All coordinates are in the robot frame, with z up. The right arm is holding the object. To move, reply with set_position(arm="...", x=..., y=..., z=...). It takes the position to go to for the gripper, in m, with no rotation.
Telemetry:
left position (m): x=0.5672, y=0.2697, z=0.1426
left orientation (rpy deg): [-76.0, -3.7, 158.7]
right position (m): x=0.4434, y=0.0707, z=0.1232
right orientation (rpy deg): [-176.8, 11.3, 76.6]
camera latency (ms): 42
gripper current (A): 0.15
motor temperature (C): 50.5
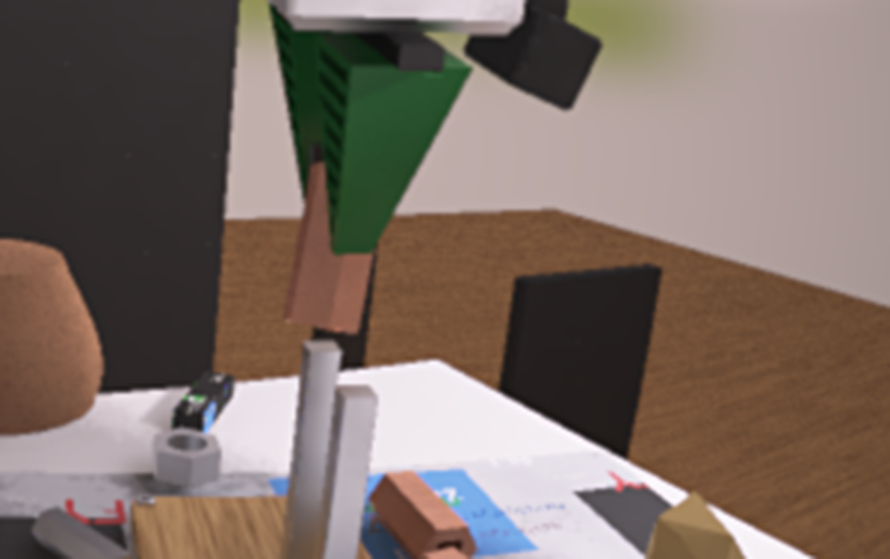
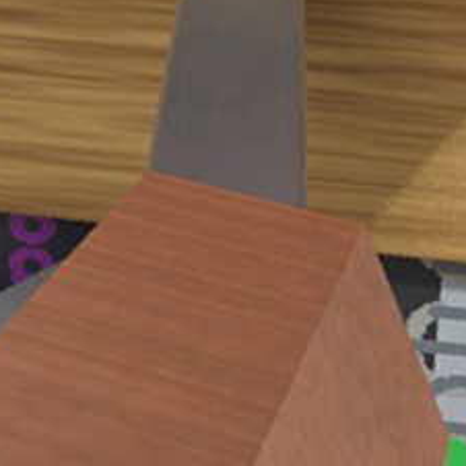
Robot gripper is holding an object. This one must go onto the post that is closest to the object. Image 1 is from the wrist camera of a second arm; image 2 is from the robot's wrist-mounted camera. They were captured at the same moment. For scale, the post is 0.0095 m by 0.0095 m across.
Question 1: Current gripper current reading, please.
0.15 A
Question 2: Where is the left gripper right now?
x=0.5672, y=0.2697, z=0.1426
